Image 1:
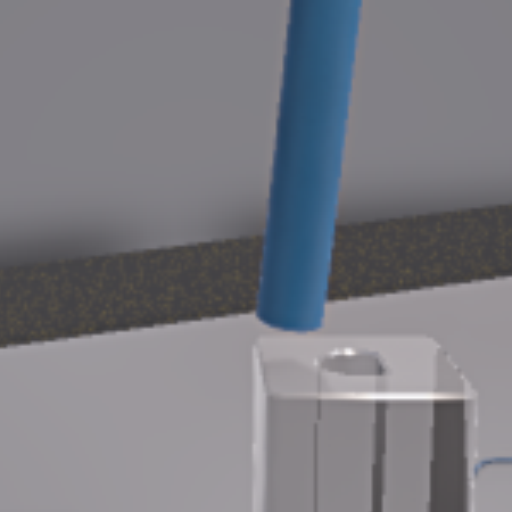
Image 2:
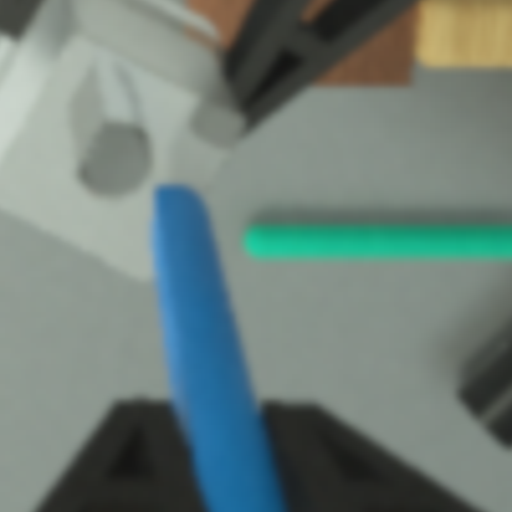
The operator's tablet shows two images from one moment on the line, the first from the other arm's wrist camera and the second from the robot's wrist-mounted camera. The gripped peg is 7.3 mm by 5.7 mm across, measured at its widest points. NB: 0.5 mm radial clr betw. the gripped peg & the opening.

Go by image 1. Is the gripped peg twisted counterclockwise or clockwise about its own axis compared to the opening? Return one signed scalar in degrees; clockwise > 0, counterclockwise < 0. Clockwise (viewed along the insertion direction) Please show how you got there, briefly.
Across its tip, its midline runs from [266, 323] to [312, 320]
Matched to the opening, that would run from [263, 319] to [316, 324]
So it's rolled about 27° counterclockwise
So: -27
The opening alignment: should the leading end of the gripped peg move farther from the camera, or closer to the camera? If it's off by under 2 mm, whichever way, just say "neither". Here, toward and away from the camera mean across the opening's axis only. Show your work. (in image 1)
Image 1: tip at [289, 322], opening at [357, 362]
Image 2: tip at [172, 216], opening at [115, 159]
Let g be the gap along the axis, d the offset away from image 1's camera, and s the offset to the right in image 1
s ≈ -7.3 mm
In image 1 it looks 3.8 mm out along the axis: 0.96 g + 0.29 d + 0.01 s = 3.8
In image 2 it looks 4.5 mm across the axis (right is positive): -0.75 d - 0.66 s = 4.5
Solving: g = 3.9 mm, d = 0.4 mm
So: neither
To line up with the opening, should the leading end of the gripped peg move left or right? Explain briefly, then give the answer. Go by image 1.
Tip at [289, 322], opening at [357, 362]
Gap along the axis ≈ 3.9 mm
Pushed straight in, it lands at [289, 357]
Its miss has a component of 68.9 px left
Scale that way ≈ 9.5 px/mm
Offset = 68.9 / 9.5 = 7.3 mm
So: Right
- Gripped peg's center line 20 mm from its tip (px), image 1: [311, 135]
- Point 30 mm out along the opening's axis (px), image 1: [367, 75]
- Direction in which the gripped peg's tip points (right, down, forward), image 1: [-0.09, 0.98, 0.19]
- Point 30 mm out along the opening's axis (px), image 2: [142, 287]
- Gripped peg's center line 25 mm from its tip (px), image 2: [190, 312]
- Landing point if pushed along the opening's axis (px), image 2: [168, 201]
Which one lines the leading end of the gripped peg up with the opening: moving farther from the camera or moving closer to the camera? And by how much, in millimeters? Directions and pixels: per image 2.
5.9 mm closer
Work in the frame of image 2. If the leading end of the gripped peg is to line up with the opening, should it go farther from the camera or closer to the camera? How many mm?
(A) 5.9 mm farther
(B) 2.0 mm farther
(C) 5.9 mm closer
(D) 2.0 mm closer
C
